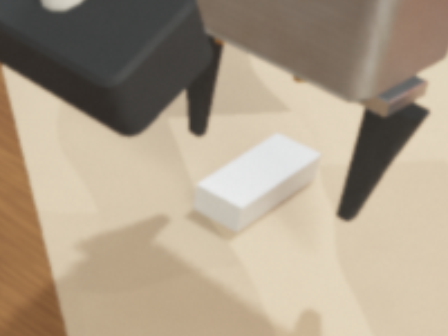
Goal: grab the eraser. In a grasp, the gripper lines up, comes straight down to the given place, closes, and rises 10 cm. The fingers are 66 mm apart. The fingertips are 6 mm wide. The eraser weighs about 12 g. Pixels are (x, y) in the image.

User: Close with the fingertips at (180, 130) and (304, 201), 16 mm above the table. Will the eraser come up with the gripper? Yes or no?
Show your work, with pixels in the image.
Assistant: Way in: clear.
Between the pads: nothing. They close 4 mm short of it.
Answer: No
